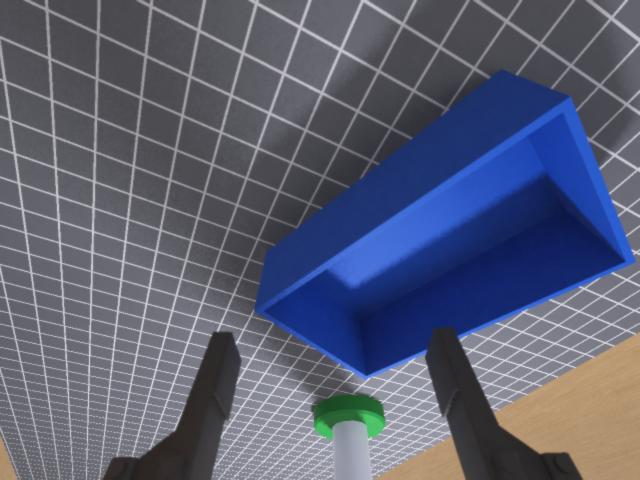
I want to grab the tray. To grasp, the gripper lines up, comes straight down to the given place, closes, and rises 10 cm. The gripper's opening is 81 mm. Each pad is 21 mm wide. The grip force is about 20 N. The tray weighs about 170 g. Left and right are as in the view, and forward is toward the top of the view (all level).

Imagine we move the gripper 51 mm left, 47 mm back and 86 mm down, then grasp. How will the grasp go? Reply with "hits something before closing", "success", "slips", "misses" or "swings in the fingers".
success
